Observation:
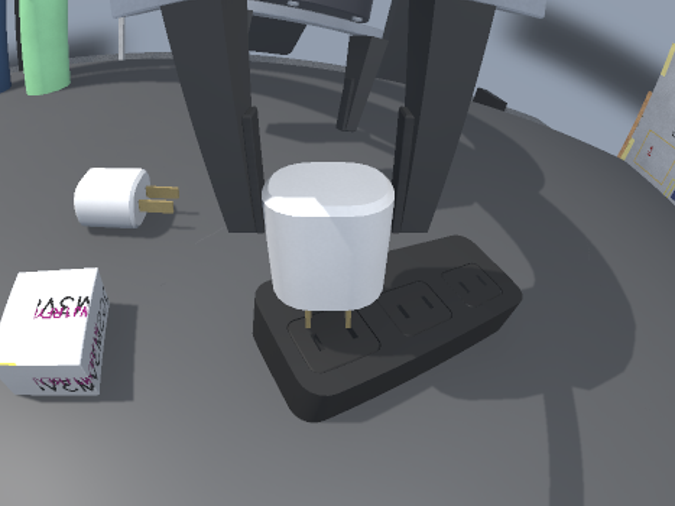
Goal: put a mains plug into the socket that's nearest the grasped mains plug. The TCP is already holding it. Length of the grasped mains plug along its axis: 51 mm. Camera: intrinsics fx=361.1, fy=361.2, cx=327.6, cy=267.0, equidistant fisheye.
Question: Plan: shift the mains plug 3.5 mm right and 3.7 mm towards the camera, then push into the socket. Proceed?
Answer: No. Tilt the mains plug's back end 11° right, pivoting on its bottom. Twist it 30° counterclockwise, as seen from its back end. Then make that move, and slide it straight in.
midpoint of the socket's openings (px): (334, 336)
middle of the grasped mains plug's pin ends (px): (328, 321)
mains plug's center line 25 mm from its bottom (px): (328, 263)
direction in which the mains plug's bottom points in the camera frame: [0.00, 0.75, 0.66]
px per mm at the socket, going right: 3.1
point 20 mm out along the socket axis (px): (349, 295)
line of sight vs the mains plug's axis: 40°
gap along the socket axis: 1.5 mm
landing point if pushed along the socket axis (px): (327, 324)
